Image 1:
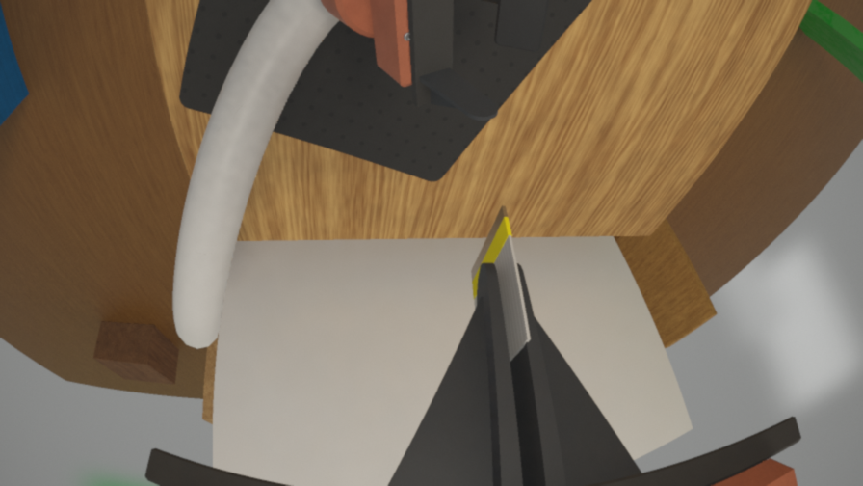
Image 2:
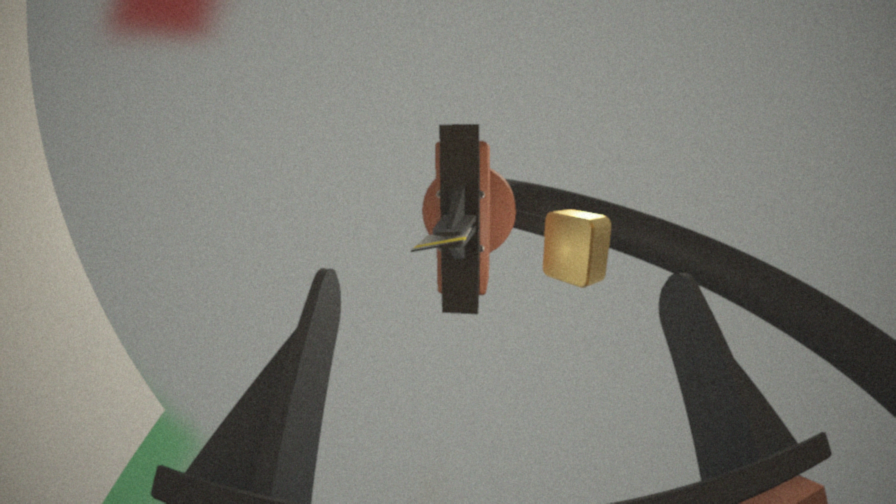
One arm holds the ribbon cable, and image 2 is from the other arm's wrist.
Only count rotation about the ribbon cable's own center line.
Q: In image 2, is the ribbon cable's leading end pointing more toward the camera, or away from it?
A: Toward
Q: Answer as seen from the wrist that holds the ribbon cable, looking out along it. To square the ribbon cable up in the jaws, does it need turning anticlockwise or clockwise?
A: Anticlockwise
